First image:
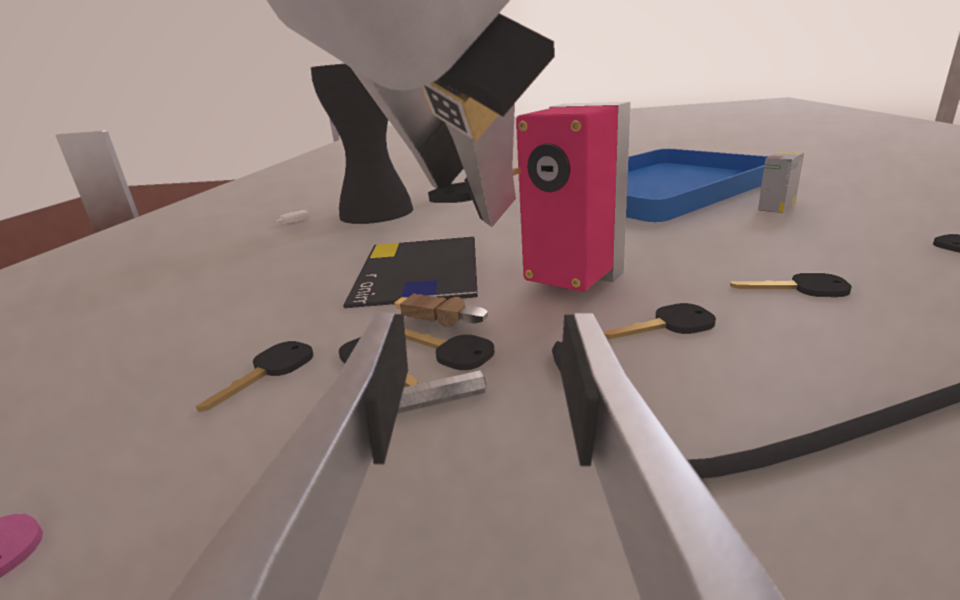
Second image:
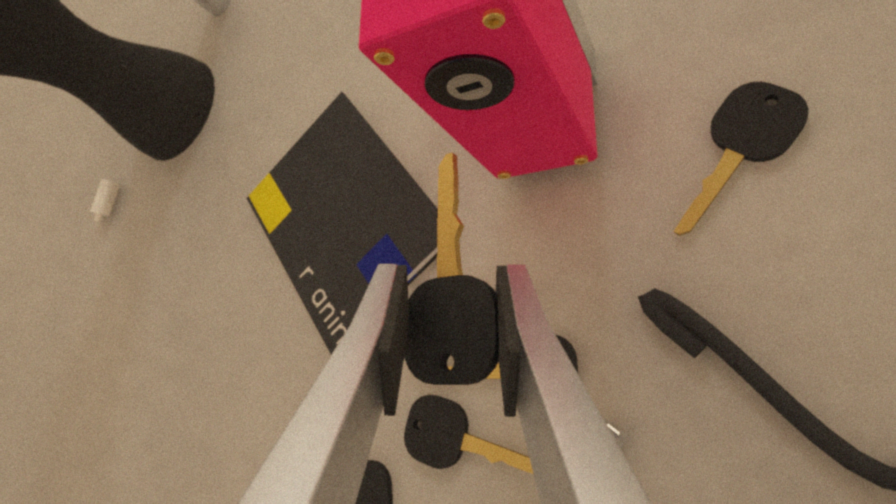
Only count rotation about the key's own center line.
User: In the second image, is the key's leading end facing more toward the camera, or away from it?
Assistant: away
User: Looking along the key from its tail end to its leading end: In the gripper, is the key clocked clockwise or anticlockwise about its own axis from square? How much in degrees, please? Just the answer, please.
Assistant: anticlockwise, 30.6°
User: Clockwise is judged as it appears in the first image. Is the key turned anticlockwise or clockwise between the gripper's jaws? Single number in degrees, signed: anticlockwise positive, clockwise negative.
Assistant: 30.6
